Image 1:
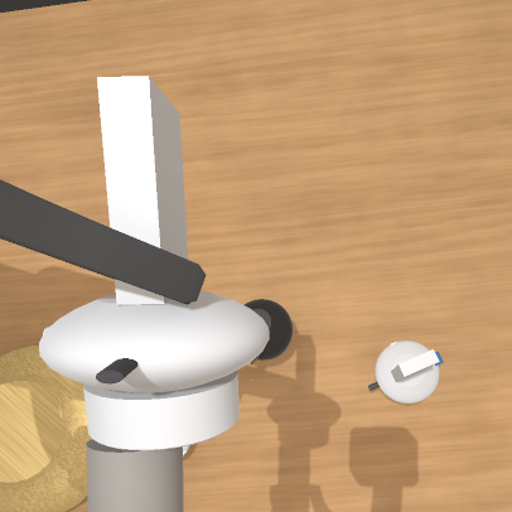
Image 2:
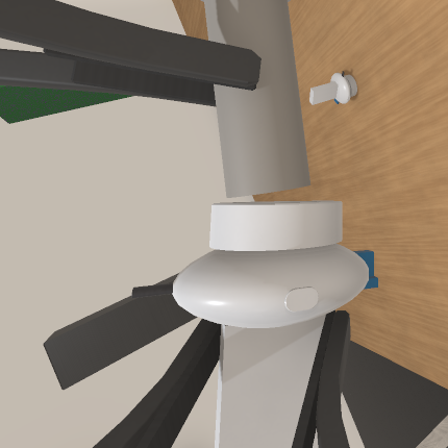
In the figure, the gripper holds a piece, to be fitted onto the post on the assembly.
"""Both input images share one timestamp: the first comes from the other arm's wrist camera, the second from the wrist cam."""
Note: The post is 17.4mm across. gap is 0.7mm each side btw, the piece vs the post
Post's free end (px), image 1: (135, 439)
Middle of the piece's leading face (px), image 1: (166, 419)
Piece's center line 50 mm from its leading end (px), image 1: (147, 151)
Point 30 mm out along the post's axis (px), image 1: (133, 281)
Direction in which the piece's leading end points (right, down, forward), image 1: [0.02, 0.98, 0.19]
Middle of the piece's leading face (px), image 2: (280, 202)
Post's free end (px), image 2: (270, 191)
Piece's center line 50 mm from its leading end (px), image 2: (272, 438)
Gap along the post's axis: 3 mm
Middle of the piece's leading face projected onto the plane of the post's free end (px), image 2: (278, 189)
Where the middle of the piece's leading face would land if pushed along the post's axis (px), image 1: (166, 435)
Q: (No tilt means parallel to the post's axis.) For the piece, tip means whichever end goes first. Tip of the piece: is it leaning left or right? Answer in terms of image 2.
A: Right.
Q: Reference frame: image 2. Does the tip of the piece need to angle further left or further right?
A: Further left
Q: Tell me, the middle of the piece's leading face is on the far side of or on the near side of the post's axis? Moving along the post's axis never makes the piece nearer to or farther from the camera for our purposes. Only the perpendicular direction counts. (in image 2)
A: Far side
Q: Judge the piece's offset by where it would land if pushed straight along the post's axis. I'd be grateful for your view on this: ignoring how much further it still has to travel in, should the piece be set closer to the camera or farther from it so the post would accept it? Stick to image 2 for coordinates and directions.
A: closer
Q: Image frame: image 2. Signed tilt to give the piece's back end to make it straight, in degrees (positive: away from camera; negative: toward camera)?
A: +2°
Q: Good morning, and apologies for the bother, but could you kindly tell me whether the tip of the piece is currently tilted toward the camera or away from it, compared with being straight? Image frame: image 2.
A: Away
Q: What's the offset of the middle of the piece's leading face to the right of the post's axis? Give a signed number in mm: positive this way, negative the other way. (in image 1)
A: 6
